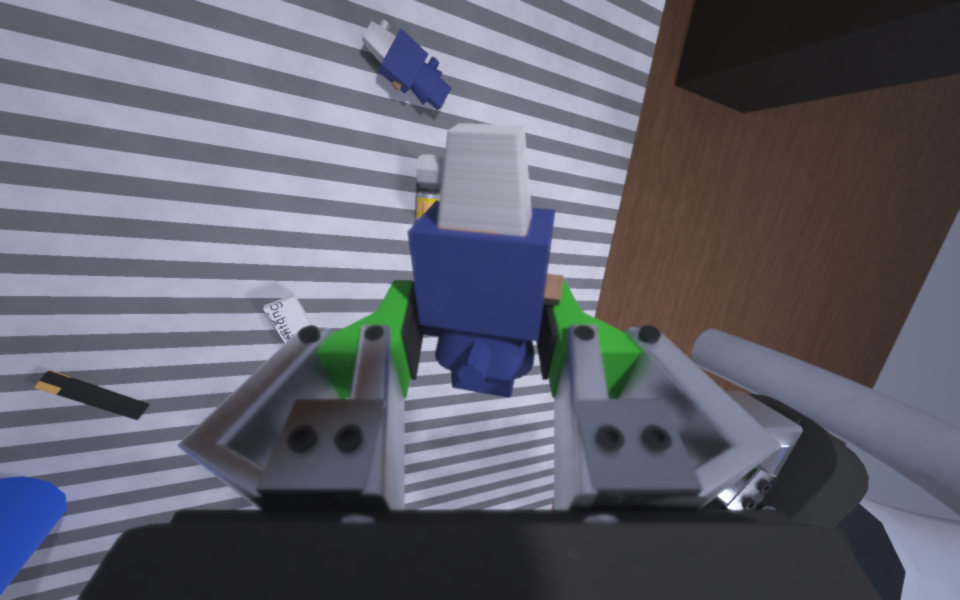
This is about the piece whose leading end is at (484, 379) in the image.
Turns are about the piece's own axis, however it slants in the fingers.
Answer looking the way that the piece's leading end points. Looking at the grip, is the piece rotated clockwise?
yes

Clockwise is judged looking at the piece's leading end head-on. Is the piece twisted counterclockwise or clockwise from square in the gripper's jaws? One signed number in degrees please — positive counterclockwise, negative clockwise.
13

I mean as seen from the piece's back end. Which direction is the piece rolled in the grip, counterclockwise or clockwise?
clockwise
